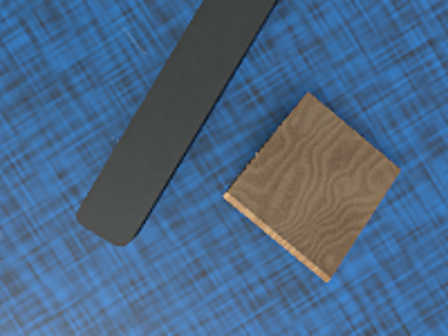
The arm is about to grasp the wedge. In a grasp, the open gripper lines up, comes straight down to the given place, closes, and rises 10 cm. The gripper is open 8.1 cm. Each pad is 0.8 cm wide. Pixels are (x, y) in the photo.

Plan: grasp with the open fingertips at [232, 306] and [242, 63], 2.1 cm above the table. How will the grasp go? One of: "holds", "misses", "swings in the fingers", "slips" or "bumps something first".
slips
